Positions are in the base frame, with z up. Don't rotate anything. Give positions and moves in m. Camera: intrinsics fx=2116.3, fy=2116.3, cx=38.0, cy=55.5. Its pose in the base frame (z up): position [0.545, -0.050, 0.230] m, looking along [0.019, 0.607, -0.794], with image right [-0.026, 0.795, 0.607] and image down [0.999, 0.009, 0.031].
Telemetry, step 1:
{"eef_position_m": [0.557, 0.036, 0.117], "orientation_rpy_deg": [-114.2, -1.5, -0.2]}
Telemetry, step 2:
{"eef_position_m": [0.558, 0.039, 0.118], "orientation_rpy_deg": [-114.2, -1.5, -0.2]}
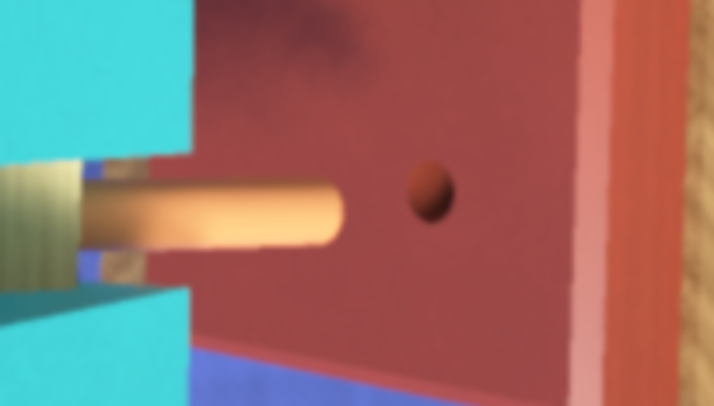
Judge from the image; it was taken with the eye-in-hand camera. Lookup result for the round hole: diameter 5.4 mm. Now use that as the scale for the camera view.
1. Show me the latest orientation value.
[-114.2, -1.5, -0.2]
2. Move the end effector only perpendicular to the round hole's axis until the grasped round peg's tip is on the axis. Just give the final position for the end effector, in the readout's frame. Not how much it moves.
[0.558, 0.039, 0.107]
